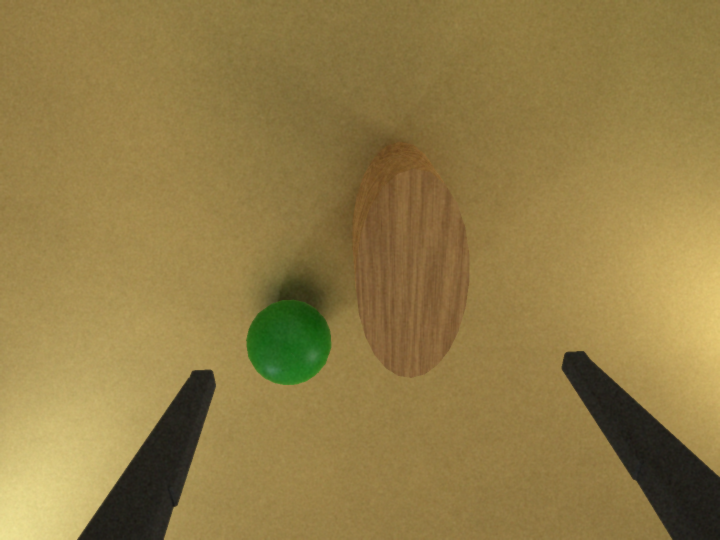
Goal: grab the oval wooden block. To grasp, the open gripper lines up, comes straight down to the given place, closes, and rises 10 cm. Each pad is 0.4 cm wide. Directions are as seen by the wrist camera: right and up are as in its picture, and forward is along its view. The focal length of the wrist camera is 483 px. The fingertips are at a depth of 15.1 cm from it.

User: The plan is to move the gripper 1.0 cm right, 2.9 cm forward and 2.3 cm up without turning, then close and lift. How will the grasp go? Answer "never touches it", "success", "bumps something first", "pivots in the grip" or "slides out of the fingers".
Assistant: never touches it

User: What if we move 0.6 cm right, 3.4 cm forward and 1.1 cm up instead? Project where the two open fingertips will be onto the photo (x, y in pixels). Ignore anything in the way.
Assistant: [256, 327] and [540, 314]

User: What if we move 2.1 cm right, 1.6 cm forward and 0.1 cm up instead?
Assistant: [290, 364] and [601, 348]
